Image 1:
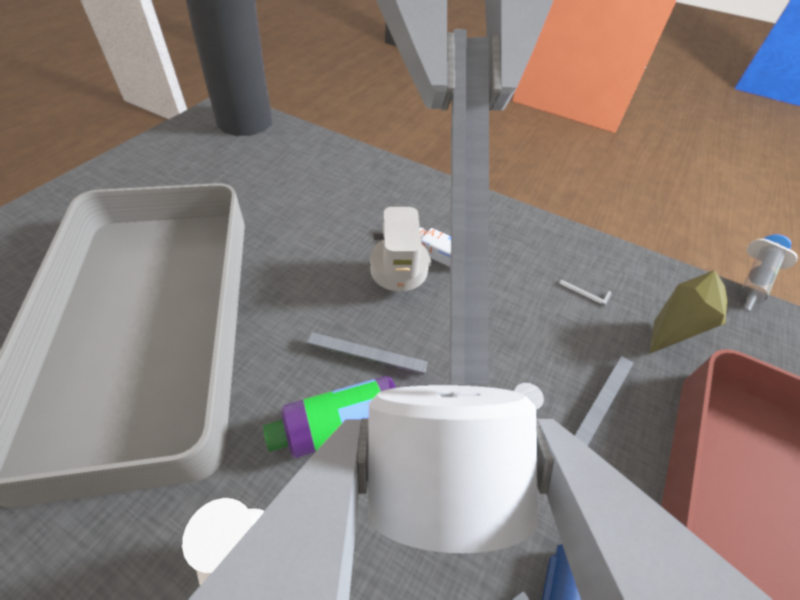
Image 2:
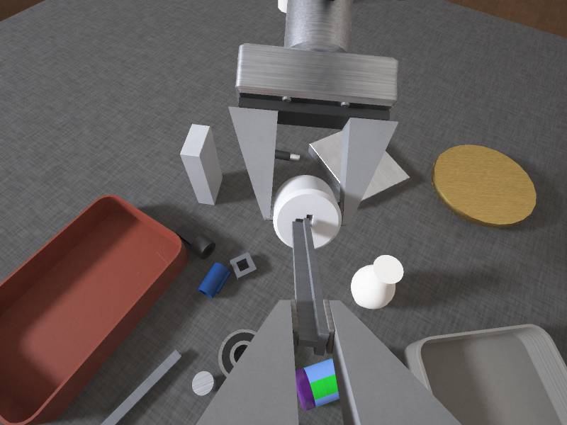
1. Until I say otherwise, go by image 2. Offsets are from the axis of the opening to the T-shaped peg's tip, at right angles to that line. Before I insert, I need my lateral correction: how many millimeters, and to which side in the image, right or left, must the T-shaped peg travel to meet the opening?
2.4 mm, right
